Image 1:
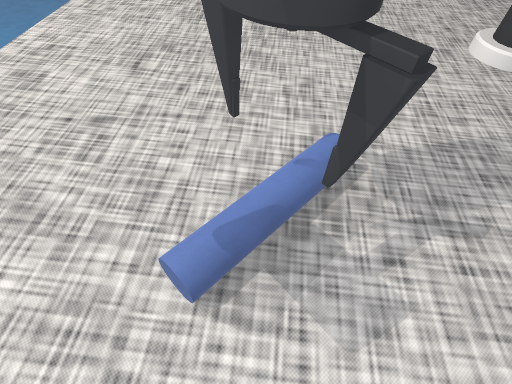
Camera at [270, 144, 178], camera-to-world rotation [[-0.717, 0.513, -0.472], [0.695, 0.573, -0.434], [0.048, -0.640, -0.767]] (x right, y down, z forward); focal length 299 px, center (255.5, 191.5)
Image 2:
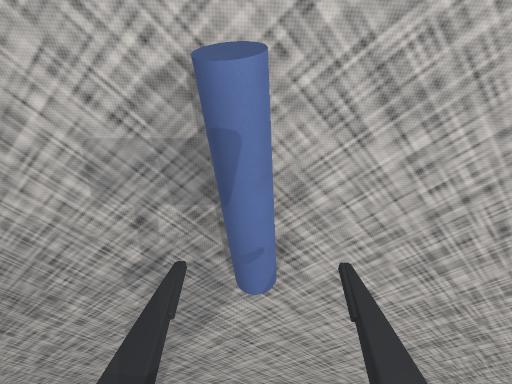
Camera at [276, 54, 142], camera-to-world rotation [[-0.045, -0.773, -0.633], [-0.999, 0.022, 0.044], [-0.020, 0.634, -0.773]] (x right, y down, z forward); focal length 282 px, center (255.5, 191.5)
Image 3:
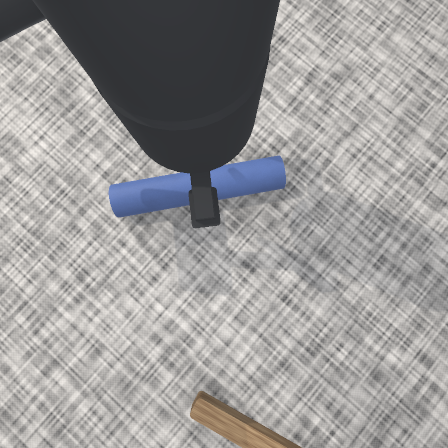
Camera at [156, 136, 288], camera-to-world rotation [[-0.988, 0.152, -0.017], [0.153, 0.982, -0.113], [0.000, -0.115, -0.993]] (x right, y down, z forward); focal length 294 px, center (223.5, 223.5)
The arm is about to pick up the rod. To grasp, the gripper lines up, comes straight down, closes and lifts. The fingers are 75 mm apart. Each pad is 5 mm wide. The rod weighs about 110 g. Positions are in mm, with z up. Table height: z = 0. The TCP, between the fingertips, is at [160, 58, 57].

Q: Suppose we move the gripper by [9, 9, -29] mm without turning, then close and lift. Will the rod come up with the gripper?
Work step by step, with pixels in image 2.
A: Open fingertips: [177, 211] and [312, 211]
Their height above the table: 28 mm
Way in: clear.
The fingers overlap it by 3 mm from their tips.
They meet a corner or a slope.
That's too steep for friction to hold.
Answer: No.

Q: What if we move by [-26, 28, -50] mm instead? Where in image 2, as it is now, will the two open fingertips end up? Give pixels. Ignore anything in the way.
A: [168, 227] and [276, 228]

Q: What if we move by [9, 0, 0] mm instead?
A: [182, 252] and [341, 253]

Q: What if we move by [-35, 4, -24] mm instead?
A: [198, 266] and [316, 267]
